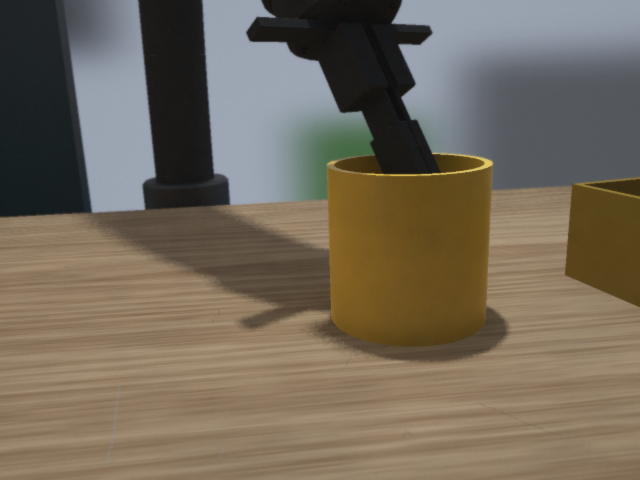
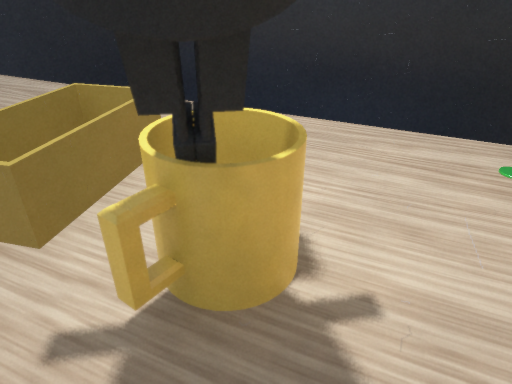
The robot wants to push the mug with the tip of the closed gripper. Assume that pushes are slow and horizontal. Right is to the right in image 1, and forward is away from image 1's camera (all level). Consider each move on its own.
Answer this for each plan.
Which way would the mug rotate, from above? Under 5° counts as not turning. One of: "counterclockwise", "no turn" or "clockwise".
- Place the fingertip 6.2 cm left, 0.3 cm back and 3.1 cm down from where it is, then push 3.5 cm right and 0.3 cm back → no turn
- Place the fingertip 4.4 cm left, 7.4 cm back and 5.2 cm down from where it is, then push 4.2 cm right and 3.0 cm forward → counterclockwise
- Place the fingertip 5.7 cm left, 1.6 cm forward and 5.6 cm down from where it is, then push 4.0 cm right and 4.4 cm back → counterclockwise
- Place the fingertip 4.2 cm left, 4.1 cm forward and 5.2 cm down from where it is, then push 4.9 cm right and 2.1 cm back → clockwise
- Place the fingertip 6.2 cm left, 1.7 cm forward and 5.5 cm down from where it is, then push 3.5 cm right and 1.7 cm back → no turn
